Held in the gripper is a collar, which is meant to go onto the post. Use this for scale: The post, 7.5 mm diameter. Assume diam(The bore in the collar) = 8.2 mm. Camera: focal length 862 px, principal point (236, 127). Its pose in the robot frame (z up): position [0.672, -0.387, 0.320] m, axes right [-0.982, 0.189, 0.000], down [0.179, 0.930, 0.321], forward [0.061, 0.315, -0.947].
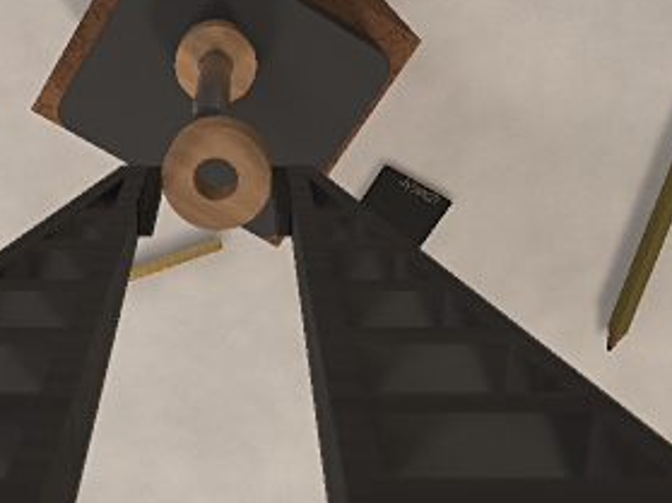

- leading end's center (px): (219, 166)
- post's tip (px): (210, 124)
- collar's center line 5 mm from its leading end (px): (217, 175)
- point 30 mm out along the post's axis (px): (205, 184)
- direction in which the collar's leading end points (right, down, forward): [0.07, -0.27, 0.96]
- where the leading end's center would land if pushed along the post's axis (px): (220, 152)
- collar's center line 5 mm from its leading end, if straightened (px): (219, 176)
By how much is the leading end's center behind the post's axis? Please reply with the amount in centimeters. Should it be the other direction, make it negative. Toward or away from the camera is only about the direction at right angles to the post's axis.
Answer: 0.56
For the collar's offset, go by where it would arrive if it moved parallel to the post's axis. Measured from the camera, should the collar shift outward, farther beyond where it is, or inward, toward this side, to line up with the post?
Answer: Inward
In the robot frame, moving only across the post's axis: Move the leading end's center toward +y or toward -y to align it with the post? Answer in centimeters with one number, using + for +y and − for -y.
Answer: -0.60
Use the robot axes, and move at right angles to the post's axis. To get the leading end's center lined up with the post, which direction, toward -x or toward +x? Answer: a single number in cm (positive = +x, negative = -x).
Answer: 0.07
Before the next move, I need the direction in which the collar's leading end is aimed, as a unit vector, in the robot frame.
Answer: [-0.06, 0.06, -1.00]
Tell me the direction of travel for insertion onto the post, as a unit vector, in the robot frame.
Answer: [0.00, 0.00, -1.00]
